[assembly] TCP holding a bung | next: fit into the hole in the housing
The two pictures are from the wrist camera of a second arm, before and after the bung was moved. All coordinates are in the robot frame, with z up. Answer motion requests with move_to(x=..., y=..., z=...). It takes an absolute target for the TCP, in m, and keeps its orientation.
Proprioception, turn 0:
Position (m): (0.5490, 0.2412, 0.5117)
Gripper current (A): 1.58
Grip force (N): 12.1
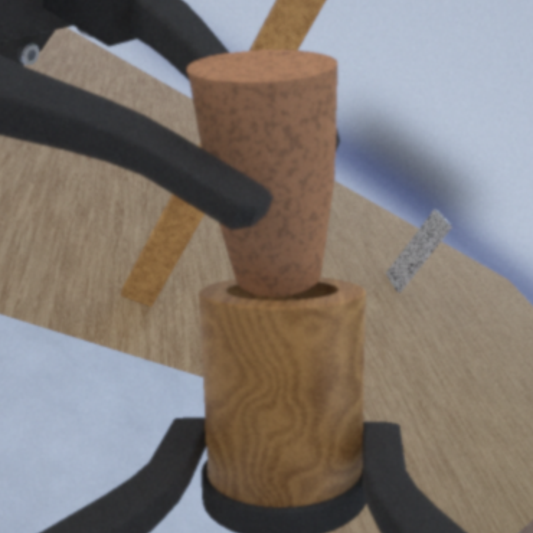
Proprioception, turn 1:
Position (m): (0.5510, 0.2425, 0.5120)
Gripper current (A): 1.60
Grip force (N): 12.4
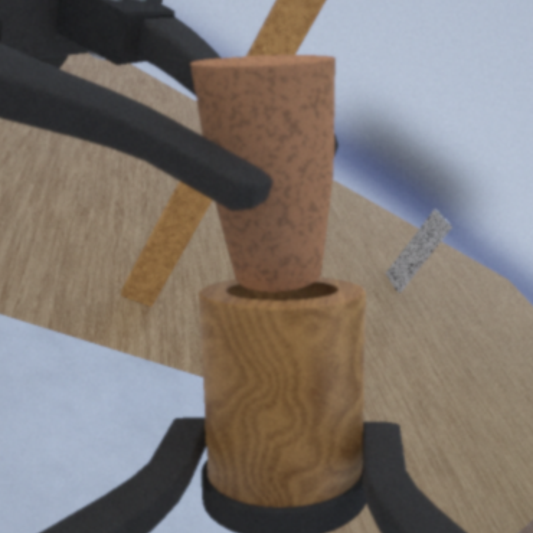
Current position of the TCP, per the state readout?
(0.5510, 0.2425, 0.5120)
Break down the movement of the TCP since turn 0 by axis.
(0.0020, 0.0013, 0.0003)
